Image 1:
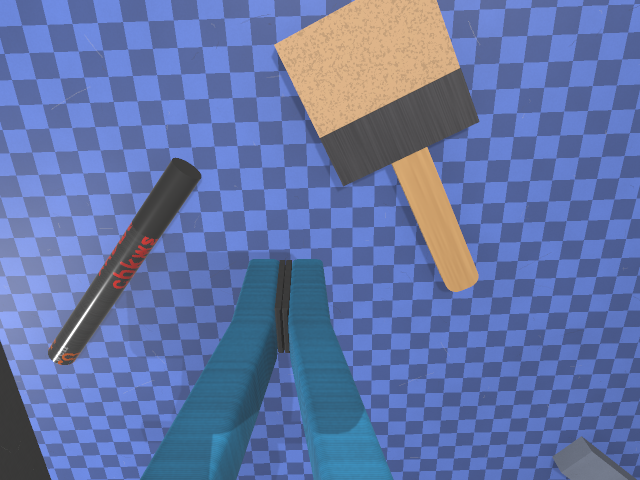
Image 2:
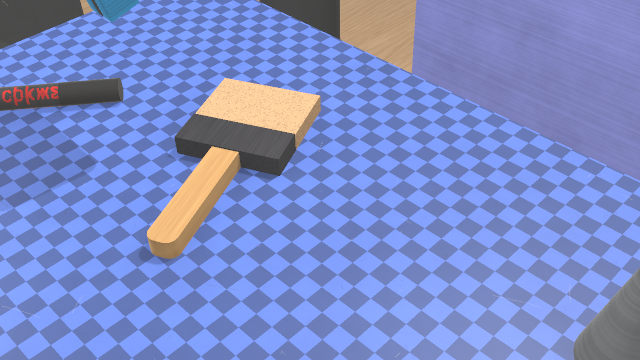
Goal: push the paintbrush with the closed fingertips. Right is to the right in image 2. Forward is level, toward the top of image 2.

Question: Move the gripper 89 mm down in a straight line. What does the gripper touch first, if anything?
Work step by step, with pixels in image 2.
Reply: Path of the gripper's tip: (115, 5) to (145, 133)
Height above the table: 97 mm to 8 mm
Nothing is in the way.
Answer: Nothing
